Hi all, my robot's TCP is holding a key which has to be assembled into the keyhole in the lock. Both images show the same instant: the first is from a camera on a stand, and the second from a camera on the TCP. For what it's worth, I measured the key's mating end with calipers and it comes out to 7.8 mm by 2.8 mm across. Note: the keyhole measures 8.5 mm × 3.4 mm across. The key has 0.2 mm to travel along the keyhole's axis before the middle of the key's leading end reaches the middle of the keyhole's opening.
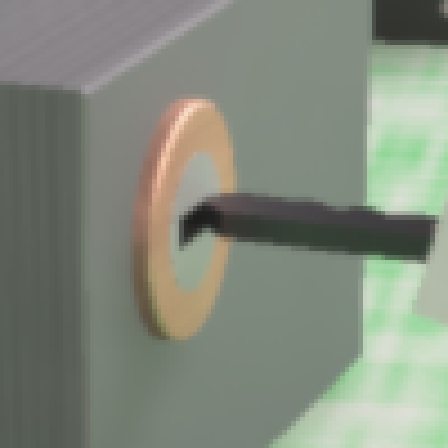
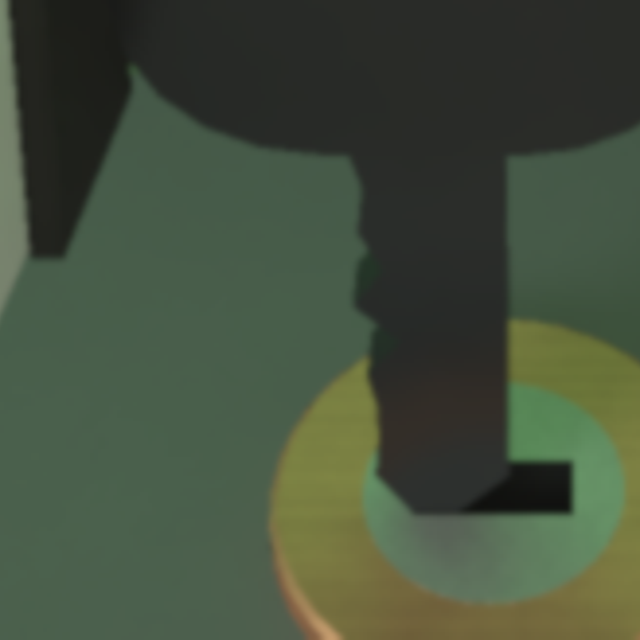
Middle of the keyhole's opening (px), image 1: [195, 222]
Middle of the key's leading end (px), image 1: [207, 210]
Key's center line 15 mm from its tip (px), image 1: [351, 228]
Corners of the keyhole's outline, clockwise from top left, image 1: [179, 217], [210, 193], [209, 226], [179, 250]
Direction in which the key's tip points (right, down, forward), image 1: [-0.94, -0.16, 0.32]
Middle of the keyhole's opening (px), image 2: [493, 487]
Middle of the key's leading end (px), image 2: [435, 490]
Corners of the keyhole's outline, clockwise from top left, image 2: [415, 460], [573, 460], [574, 515], [412, 515]
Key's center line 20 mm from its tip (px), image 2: [425, 219]
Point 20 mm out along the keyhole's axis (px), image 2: [486, 217]
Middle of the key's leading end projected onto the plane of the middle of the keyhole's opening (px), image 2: [435, 492]
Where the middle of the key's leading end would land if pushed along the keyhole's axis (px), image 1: [206, 210]
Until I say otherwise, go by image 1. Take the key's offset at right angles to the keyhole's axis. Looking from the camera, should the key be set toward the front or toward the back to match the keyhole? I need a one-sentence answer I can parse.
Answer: It should be set toward the front.
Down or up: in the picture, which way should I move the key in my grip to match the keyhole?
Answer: down
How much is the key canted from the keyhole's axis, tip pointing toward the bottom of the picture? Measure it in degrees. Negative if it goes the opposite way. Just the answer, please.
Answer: 0
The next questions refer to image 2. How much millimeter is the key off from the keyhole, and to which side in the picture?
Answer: 3.1 mm to the left
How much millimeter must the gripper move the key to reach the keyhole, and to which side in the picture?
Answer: 3.1 mm to the right
